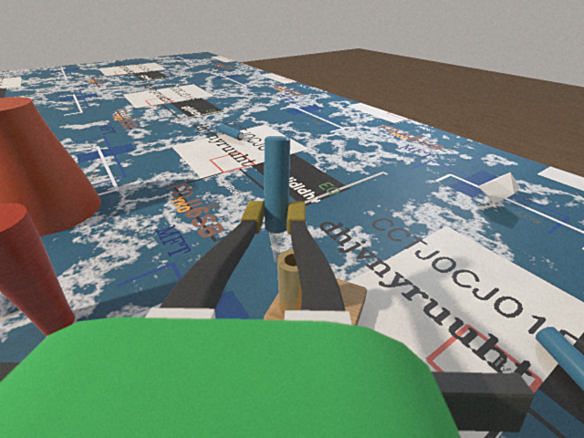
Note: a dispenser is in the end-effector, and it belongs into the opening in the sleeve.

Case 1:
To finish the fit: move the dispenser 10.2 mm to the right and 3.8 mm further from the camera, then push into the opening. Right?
No. Swing the dispenser's tail end 2° to the left and 16° nearer to the camera, pivoting on its leading end. Then make that move, and slide it straight in.
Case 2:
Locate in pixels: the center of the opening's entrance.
(293, 259)
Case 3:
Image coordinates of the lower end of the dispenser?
(276, 261)
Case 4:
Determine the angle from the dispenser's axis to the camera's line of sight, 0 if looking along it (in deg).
62°
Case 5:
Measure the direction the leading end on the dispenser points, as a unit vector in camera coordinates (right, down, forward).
[-0.03, 0.94, 0.34]
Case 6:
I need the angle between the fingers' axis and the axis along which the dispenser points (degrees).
93°
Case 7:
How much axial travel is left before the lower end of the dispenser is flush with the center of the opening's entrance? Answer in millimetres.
2.6 mm
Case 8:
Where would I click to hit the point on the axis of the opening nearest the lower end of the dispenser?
(293, 256)
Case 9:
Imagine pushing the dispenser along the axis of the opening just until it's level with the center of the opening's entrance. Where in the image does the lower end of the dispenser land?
(276, 264)
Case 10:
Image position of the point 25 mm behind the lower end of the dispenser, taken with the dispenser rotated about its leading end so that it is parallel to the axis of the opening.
(274, 227)
